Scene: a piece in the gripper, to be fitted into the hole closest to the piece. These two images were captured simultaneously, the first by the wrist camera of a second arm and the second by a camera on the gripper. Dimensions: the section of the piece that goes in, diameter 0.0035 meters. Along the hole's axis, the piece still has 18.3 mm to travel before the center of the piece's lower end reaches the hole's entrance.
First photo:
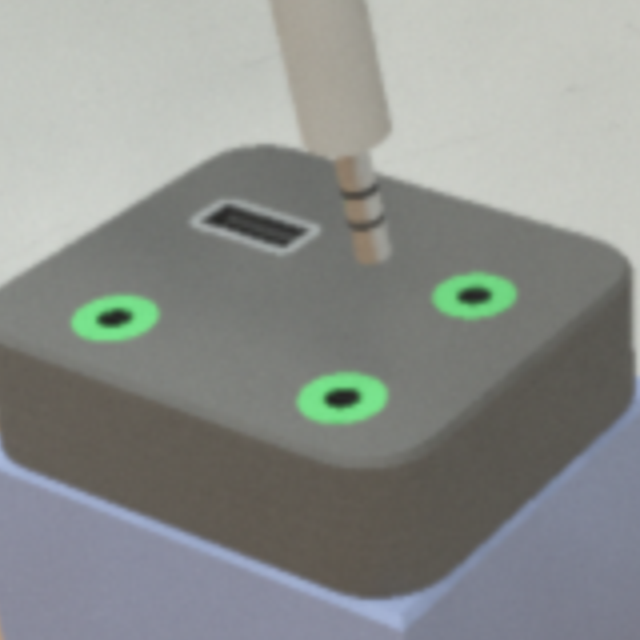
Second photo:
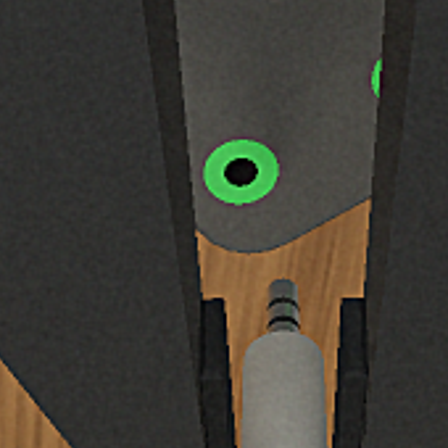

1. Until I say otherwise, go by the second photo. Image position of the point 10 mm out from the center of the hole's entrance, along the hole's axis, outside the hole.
(249, 214)

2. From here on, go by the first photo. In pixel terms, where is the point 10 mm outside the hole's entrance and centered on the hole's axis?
(334, 315)

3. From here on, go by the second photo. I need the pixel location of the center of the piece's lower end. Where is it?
(282, 288)

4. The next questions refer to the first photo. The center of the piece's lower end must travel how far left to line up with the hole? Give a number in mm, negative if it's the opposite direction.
+4.4

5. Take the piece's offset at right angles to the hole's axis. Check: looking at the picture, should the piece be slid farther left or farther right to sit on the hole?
Farther left

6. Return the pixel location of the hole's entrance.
(342, 398)

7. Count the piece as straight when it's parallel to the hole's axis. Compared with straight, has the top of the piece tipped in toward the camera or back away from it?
It has tipped 1.8 degrees in toward the camera.

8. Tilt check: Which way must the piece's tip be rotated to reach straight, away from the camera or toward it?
The tip must be rotated 1.8° toward the camera.

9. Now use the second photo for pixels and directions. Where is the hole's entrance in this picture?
(241, 172)

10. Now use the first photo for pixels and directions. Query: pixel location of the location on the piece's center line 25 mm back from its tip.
(324, 29)

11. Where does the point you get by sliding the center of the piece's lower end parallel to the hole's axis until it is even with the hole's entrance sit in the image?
(387, 414)

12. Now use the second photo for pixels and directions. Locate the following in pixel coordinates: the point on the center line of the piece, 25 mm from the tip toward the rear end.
(284, 430)

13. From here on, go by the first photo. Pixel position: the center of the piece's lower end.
(374, 258)

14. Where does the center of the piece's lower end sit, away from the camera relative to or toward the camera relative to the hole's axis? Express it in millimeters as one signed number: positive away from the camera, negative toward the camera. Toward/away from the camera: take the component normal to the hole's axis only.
-3.7

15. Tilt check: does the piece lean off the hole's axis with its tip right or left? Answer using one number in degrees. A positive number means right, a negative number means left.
+6.1

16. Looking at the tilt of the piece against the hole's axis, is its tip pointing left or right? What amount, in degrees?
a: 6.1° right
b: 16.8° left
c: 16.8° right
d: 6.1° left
a

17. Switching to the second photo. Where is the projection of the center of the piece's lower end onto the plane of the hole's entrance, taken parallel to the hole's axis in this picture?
(265, 205)

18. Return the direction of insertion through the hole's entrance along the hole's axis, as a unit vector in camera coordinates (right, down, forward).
[-0.11, -0.72, 0.68]
